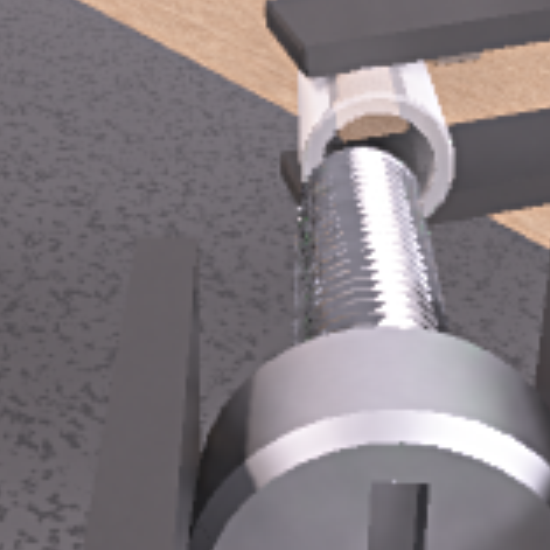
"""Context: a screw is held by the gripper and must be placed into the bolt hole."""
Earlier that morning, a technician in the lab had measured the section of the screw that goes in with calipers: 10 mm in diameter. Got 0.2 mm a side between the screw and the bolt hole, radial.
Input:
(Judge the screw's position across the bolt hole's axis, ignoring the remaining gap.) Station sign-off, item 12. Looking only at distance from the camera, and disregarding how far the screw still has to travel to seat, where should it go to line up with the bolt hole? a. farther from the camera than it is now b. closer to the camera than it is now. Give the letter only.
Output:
a

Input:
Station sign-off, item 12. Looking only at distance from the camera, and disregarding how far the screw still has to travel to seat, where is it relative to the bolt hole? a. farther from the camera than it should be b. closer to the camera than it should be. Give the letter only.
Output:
b

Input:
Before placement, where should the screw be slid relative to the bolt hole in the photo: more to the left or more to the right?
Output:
It should be slid more to the right.

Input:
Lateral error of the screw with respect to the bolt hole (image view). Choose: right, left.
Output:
Left

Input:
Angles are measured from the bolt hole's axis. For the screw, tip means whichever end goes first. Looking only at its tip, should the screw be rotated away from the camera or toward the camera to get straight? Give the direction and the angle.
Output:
Toward the camera, 2°

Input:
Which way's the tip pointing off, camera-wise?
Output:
Away from the camera.

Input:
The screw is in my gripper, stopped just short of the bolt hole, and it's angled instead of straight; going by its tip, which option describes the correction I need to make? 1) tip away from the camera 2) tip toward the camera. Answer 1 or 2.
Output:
2
